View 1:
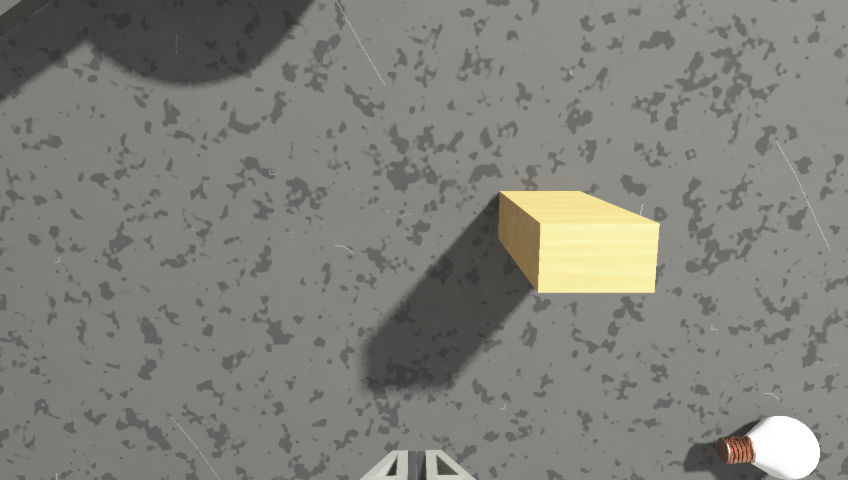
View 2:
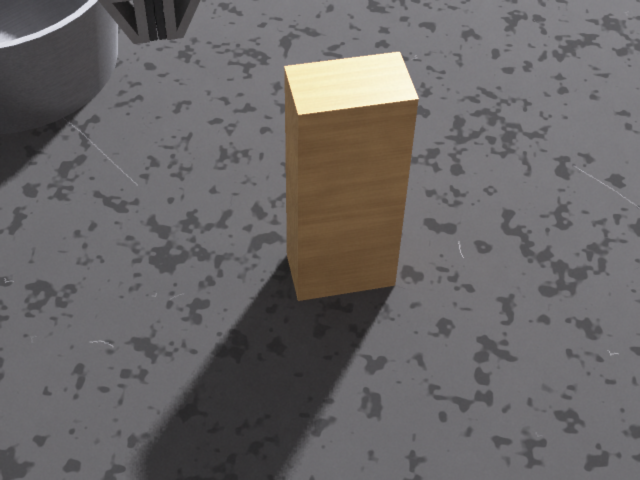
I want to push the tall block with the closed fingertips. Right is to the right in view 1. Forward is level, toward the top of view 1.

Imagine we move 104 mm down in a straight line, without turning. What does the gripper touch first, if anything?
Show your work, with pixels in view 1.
Path of the gripper's tip: (417, 471) to (416, 333)
Height above the table: 168 mm to 64 mm
Nothing is in the way.
Answer: Nothing
